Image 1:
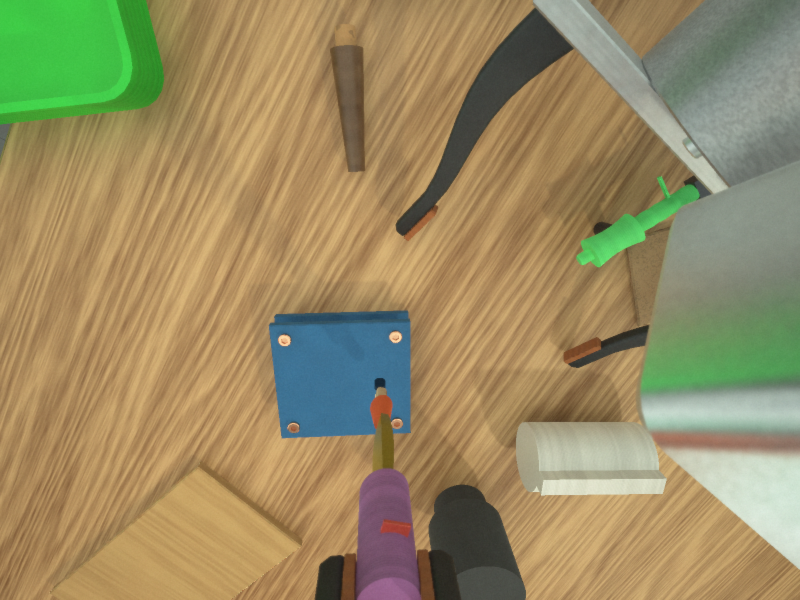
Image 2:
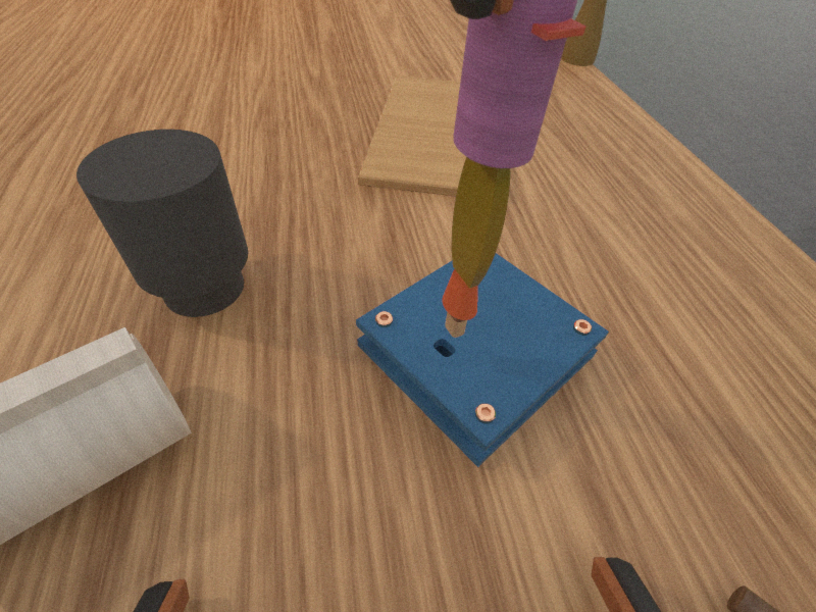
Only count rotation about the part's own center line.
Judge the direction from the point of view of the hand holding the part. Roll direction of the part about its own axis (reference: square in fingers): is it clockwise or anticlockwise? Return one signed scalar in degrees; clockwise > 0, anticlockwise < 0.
16

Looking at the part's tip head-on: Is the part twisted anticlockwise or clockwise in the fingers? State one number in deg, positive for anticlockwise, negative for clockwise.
16

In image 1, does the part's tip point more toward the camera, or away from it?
Away
